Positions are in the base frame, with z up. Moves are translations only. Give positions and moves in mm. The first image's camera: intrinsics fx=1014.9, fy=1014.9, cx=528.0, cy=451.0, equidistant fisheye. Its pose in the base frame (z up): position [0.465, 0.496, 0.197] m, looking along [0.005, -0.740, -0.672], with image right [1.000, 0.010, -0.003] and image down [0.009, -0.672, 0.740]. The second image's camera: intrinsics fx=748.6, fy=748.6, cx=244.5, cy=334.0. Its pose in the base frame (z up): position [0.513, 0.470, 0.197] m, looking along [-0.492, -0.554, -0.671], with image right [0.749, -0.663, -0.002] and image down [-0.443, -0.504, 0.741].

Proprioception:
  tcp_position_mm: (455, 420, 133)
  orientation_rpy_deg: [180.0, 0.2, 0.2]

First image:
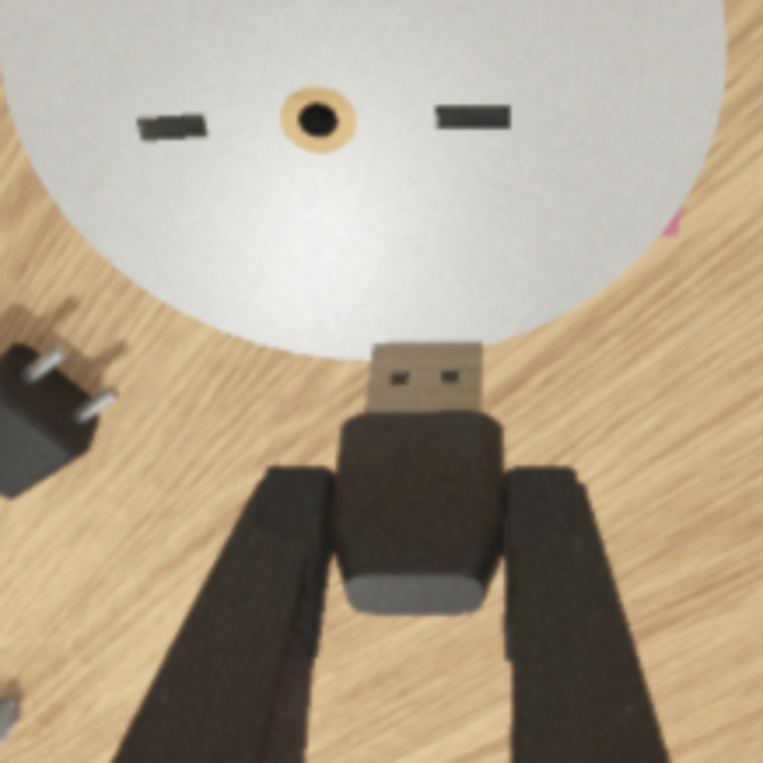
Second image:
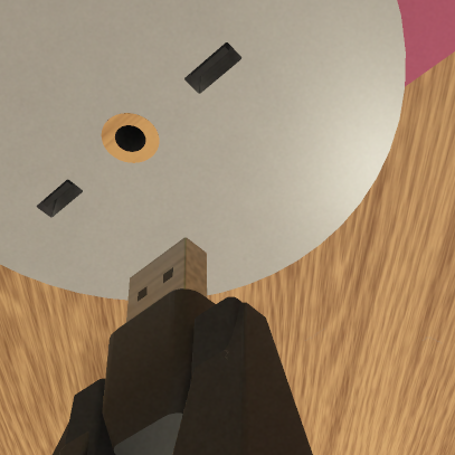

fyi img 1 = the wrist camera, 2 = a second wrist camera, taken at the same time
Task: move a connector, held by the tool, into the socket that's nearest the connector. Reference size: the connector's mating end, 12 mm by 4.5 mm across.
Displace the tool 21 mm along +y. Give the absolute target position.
(455, 441, 133)
